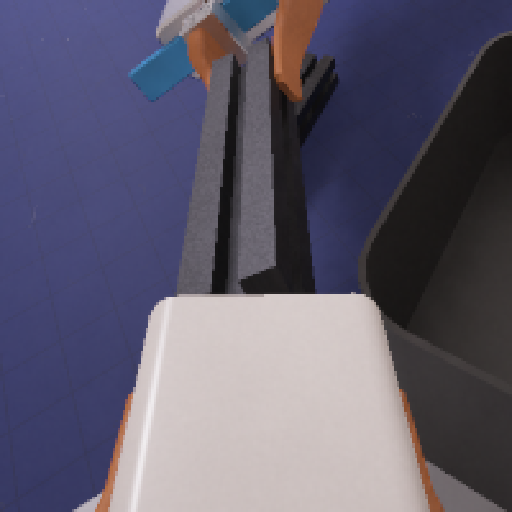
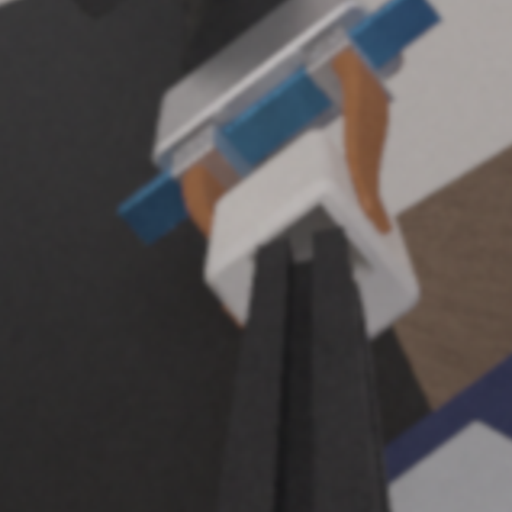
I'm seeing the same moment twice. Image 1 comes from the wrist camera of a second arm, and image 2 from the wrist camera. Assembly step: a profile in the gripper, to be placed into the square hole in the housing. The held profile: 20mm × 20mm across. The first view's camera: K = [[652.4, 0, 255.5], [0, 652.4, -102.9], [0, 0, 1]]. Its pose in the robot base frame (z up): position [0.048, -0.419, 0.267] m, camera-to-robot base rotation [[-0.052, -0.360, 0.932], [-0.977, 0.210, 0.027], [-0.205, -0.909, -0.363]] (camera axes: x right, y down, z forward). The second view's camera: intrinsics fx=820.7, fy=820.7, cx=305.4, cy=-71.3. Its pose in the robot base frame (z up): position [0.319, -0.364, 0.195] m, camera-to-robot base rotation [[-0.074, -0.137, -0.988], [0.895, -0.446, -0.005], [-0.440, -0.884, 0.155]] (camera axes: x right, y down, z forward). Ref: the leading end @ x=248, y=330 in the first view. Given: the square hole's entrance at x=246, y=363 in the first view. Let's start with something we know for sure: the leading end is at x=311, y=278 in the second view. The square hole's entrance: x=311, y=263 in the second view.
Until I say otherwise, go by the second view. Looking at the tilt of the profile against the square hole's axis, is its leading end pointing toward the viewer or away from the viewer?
Away
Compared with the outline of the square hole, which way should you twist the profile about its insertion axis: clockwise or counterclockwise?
Twist it counterclockwise.
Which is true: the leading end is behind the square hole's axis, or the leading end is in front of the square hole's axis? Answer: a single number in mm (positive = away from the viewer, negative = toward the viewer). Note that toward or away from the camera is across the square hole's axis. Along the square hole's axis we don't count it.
-0.1
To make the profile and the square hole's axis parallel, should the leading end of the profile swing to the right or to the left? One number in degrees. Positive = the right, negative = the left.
-2.2
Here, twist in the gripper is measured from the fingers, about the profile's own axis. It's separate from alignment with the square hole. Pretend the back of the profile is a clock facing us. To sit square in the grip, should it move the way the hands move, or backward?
It should move the way the hands move, 13.5°.
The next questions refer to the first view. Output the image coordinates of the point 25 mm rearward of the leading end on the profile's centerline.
x=250, y=234
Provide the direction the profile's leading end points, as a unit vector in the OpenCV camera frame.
[0.00, 0.18, -0.98]
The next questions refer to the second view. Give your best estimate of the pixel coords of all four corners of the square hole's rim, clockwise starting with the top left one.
x=246, y=257, x=320, y=201, x=376, y=270, x=303, y=325
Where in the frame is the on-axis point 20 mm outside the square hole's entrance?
x=316, y=312
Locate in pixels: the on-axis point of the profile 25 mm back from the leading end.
x=311, y=339
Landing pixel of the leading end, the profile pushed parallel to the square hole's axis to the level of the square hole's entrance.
x=309, y=263
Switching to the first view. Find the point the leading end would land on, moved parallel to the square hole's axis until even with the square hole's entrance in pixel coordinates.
x=248, y=361
